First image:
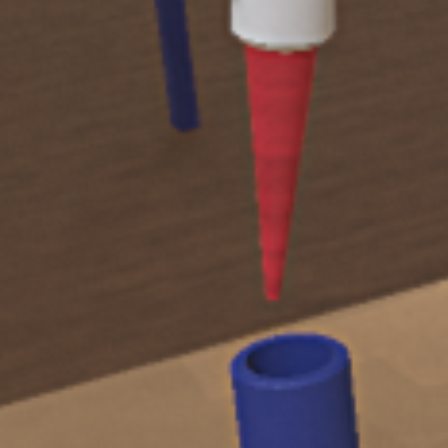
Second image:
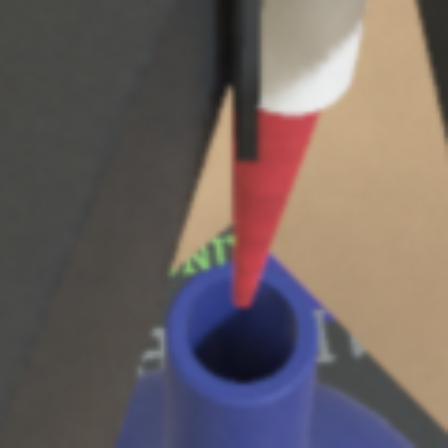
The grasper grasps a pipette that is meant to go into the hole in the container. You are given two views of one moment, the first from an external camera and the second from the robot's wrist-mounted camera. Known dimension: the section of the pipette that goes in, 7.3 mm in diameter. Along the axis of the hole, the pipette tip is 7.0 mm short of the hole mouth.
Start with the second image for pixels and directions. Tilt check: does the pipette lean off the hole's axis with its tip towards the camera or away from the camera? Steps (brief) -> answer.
If it were straight, the pipette would be seen about 28° from end-on
It's seen about 35° from end-on
Its top leans 35 - 28 = 7° away from the camera, so its tip points towards the camera
=> Towards

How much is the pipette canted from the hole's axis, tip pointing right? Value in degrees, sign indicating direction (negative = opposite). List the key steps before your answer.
Tip at x=241, y=298
30 mm back along its center line: x=286, y=47
If it were straight, that would be at x=254, y=88
The difference has a component of 29.8 px right
At about 14.21 px/mm, that's 29.8 / 14.21 = 2.1 mm
Its top leans asin(2.1 / 30) = 4° that way, so its tip points left
=> -4
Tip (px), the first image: x=272, y=296
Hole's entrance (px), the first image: x=289, y=357
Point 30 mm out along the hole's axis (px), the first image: x=257, y=82
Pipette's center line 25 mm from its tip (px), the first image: x=280, y=65
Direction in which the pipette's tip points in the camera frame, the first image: [-0.05, 0.92, 0.39]
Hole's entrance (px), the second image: x=241, y=329
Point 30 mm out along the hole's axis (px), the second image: x=254, y=130
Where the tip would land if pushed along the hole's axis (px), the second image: x=239, y=340
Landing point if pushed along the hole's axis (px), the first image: x=280, y=358
